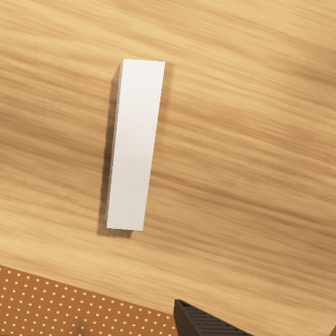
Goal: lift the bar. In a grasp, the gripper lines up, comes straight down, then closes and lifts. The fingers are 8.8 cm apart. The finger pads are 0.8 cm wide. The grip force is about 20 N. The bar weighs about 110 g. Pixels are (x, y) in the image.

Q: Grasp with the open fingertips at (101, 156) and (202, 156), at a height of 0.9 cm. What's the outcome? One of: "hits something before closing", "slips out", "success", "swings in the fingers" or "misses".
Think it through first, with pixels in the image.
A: Way in: clear.
The fingers overlap it by 1.9 cm from their tips.
Width at the pads: 3.1 cm
Once gripped, the pads press on it head-on.
Weight: about 110 g
Center of mass: (131, 147), 0.8 cm horizontally from the middle of where it's gripped
The pads can hold that.
Answer: success
